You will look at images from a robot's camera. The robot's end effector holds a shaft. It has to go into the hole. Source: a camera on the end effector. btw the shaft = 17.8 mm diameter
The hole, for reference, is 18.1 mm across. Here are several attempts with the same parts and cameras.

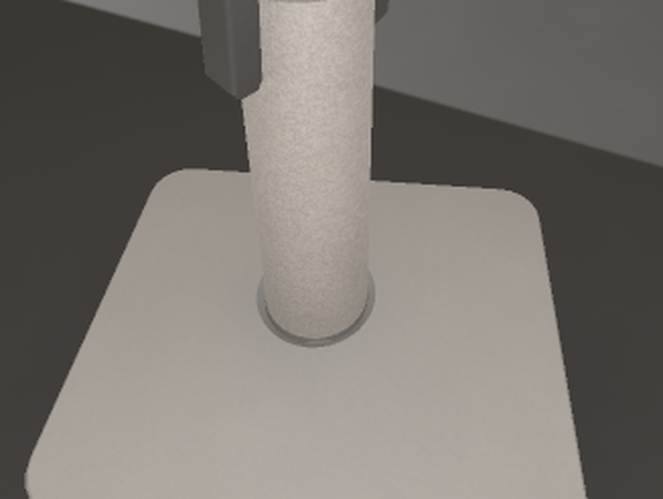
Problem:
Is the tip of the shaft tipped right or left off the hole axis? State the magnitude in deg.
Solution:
0°

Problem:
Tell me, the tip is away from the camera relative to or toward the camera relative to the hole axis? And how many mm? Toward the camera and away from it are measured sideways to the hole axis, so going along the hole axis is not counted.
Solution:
0.1 mm toward

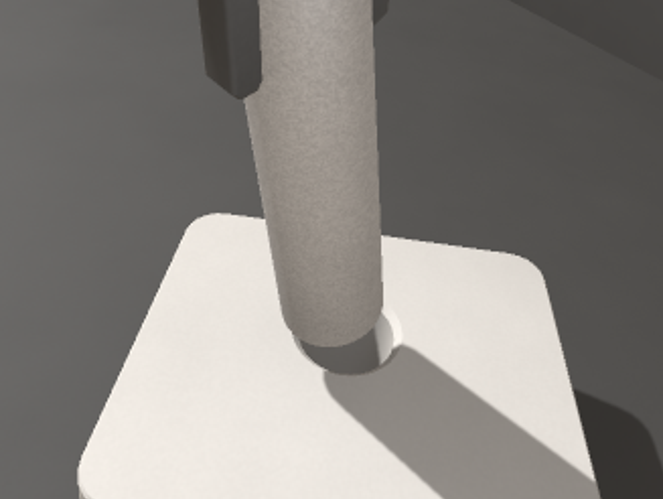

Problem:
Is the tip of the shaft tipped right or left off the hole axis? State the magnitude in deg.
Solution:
9° right

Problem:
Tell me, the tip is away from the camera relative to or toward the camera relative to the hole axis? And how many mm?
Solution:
5.2 mm toward

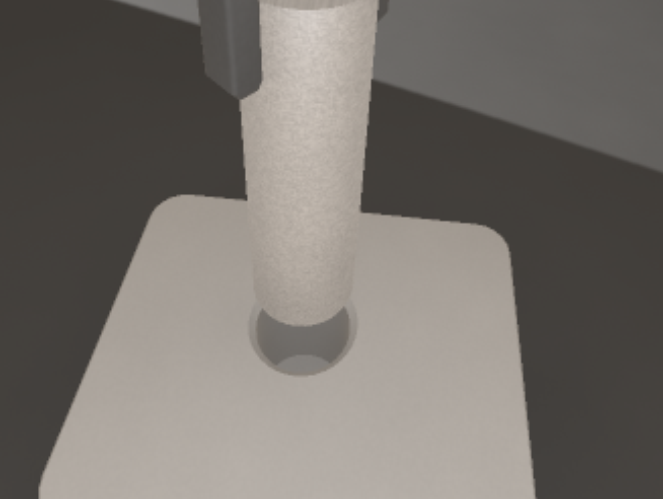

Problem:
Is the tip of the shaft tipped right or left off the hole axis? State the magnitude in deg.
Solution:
0°

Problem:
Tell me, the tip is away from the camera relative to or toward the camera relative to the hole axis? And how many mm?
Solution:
0.0 mm

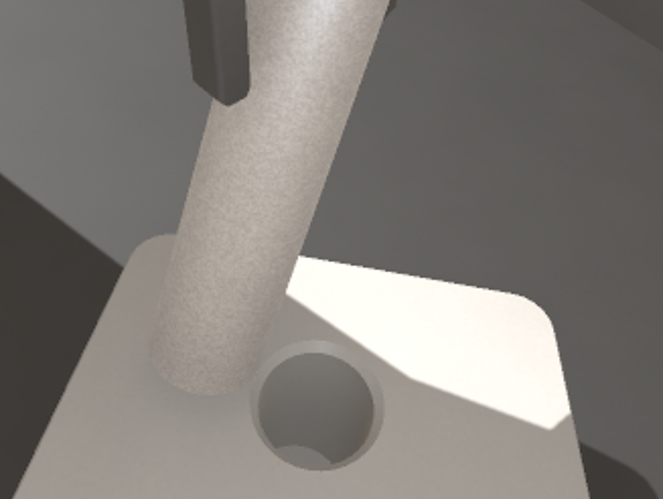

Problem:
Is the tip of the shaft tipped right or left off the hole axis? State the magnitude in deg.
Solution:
8° left

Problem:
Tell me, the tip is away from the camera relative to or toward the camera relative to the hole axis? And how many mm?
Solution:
5.3 mm away

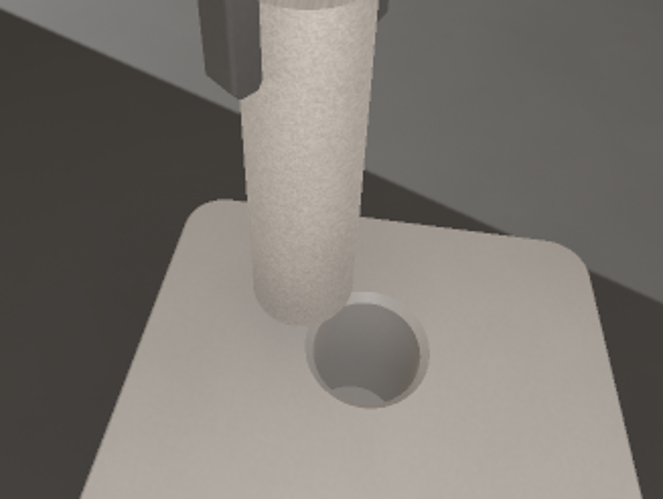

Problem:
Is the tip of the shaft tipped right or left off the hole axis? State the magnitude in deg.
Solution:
2° right

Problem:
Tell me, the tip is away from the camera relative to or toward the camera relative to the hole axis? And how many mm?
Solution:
10.4 mm away

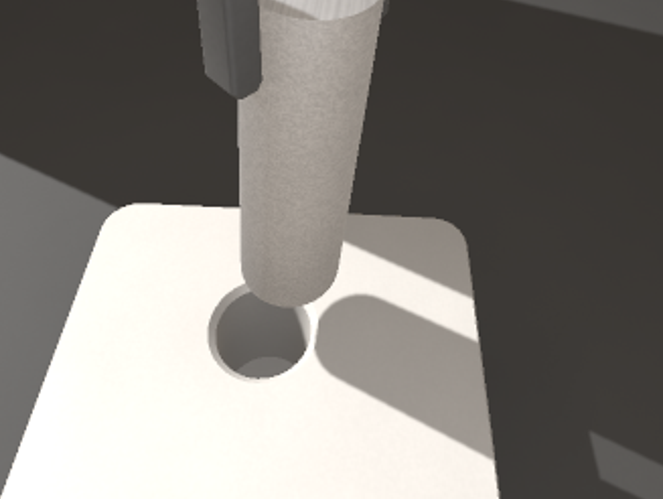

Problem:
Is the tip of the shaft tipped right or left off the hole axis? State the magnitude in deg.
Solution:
2° left

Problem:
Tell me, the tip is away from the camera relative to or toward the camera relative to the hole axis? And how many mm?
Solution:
4.4 mm away

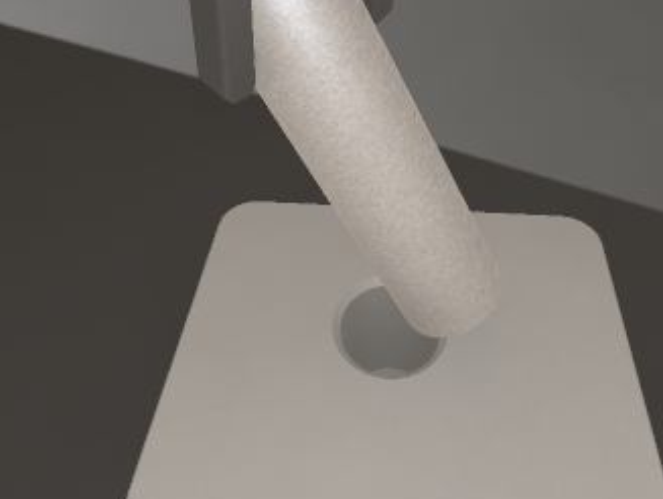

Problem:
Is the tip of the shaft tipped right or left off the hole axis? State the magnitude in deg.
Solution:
24° right

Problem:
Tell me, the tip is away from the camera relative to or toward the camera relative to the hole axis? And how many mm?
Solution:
0.1 mm toward
